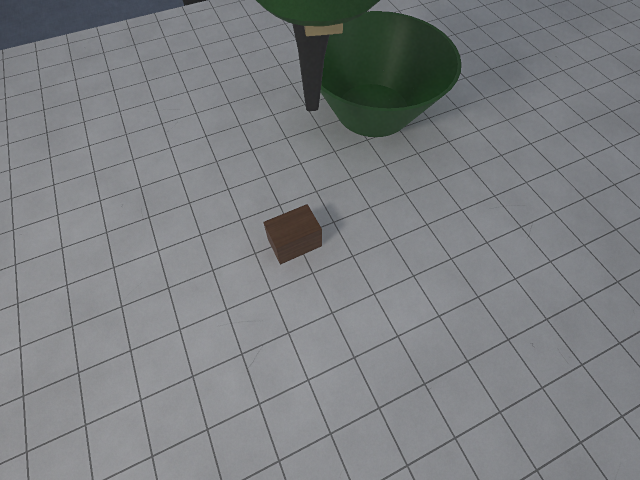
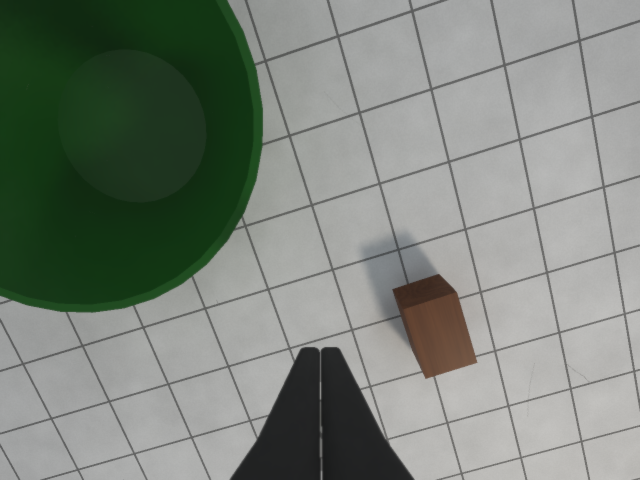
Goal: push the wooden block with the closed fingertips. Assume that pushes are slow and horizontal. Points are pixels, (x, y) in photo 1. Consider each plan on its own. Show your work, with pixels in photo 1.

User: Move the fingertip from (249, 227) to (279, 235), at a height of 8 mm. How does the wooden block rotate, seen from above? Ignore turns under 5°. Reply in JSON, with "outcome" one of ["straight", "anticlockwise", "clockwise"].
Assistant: Center of mass: (293, 234)
The line of the push goes through the center of mass.
The fingertip meets that side 38° from head-on, so it slides along it, and the force ends up right of the center of mass.
That turns it counterclockwise.
Answer: {"outcome": "anticlockwise"}

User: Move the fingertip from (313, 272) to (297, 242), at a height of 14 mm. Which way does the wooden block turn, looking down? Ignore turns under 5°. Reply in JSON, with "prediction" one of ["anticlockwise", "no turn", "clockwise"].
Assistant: Center of mass: (293, 234)
The line of the push goes through the center of mass.
That leaves almost no lever to turn it.
Answer: {"prediction": "no turn"}
